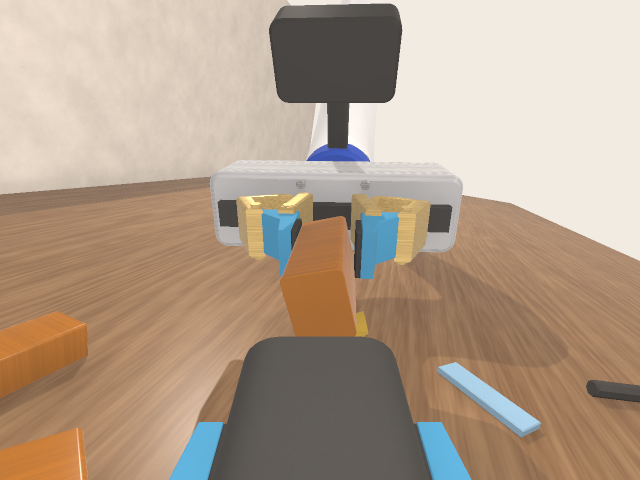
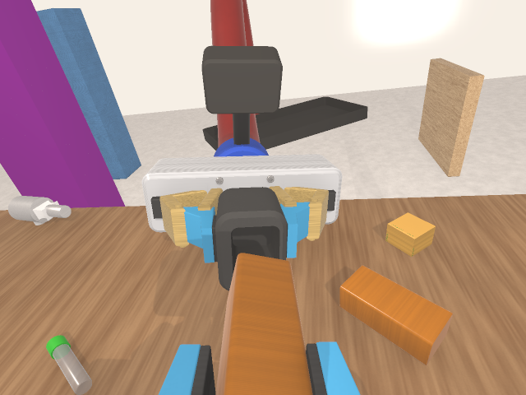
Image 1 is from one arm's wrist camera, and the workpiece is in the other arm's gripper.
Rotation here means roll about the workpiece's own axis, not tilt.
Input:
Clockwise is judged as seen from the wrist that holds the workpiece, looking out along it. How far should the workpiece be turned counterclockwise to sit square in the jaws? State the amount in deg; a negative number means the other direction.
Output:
13

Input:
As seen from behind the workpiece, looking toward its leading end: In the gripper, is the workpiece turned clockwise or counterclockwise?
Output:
Clockwise

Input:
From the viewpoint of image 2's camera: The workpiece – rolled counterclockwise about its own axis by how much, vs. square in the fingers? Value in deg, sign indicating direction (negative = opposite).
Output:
-13

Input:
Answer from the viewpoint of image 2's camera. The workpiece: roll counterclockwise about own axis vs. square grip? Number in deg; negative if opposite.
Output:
-13
